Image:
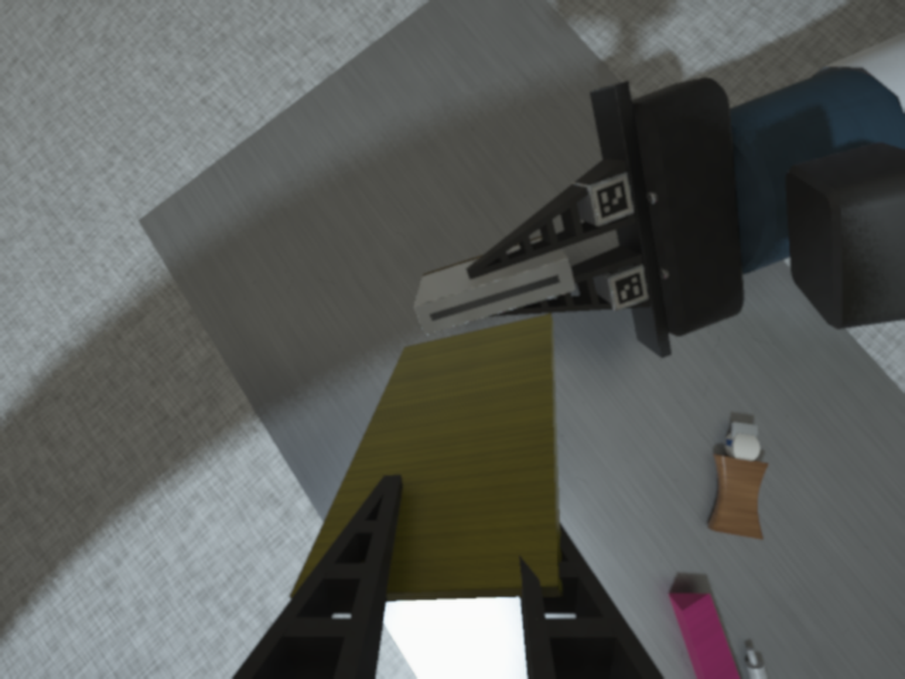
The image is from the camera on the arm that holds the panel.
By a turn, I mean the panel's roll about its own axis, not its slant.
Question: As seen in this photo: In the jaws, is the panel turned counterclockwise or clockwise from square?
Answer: counterclockwise
